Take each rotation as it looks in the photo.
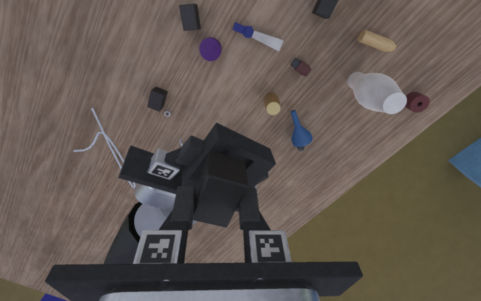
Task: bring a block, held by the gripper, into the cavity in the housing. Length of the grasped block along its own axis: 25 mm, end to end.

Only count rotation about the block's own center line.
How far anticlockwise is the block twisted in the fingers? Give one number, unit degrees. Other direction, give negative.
-17
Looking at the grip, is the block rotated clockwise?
Yes
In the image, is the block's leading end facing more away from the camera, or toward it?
Away
